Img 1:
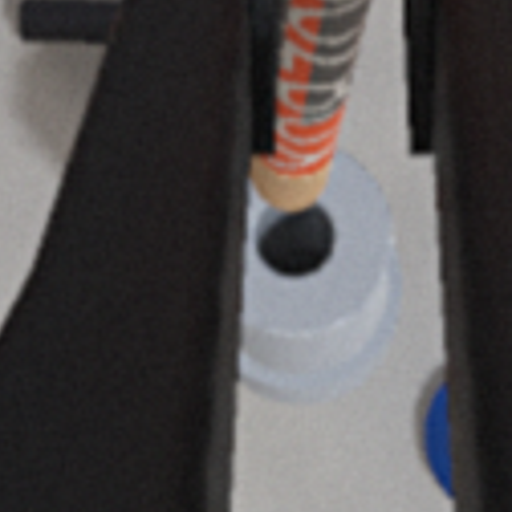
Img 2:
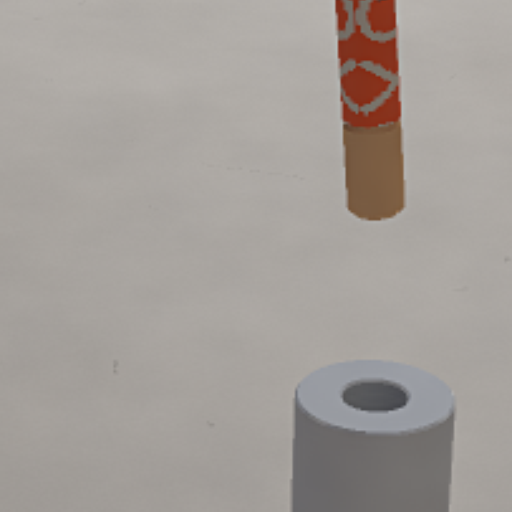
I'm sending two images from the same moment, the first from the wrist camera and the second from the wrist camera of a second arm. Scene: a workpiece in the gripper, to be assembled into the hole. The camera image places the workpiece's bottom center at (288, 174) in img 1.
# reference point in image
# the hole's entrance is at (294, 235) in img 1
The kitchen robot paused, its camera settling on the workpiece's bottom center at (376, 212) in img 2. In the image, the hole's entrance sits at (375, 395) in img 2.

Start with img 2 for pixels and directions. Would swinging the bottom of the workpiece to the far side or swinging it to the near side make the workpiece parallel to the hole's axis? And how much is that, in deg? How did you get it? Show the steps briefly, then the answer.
Bottom at (376, 212)
20 mm back along its center line: (369, 77)
If it were straight, that would be at (382, 78)
The difference has a component of 1.4 px to the far side
At about 2.43 px/mm, that's 1.4 / 2.43 = 0.6 mm
Its top leans asin(0.6 / 20) = 2° that way, so its bottom points to the near side
So: Far side, 2 deg
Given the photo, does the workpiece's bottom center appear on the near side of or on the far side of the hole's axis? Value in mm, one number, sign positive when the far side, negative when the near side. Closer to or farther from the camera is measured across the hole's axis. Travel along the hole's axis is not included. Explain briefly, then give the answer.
Bottom at (376, 212), hole at (375, 395)
Gap along the axis ≈ 29.1 mm
Pushed straight in, it lands at (368, 396)
Its miss has a component of 2.0 px to the near side
Scale that way ≈ 3.17 px/mm
Offset = 2.0 / 3.17 = 0.6 mm
So: -0.6
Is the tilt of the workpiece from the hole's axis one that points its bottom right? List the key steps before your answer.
Bottom at (376, 212)
20 mm back along its center line: (369, 77)
If it were straight, that would be at (382, 78)
The difference has a component of 13.1 px left
At about 7.23 px/mm, that's 13.1 / 7.23 = 1.8 mm
Its top leans asin(1.8 / 20) = 5° that way, so its bottom points right
So: Yes
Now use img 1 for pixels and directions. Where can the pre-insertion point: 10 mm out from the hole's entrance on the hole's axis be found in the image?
(292, 219)
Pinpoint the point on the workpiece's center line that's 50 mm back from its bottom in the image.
(317, 17)
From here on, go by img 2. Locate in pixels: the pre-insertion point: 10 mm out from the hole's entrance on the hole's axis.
(377, 333)
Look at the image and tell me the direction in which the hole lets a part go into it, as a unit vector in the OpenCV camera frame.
[-0.02, 0.93, 0.37]
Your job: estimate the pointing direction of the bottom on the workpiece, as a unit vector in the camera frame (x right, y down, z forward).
[0.07, 0.94, 0.33]
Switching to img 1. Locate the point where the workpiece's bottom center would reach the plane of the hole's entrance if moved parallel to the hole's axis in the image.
(294, 225)
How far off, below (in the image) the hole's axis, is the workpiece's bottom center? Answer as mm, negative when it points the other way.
-1.1
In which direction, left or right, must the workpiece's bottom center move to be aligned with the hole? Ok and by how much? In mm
0.0 mm
